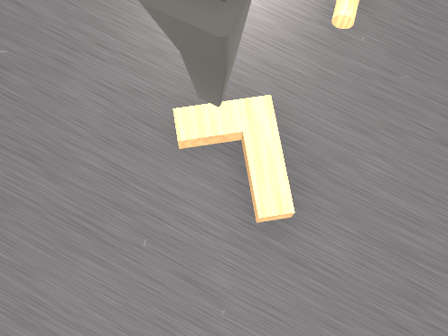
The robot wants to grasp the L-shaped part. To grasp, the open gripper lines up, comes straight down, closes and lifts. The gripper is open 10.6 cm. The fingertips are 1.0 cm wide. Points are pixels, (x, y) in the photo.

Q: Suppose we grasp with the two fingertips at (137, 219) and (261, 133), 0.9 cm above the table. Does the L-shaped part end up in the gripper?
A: No
